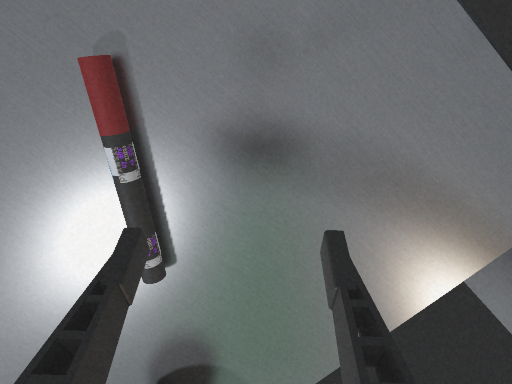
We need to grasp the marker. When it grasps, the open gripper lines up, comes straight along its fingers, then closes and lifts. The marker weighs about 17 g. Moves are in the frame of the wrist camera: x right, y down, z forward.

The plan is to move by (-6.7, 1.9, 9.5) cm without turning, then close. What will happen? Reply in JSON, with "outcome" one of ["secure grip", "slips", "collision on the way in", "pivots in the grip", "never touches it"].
{"outcome": "secure grip"}
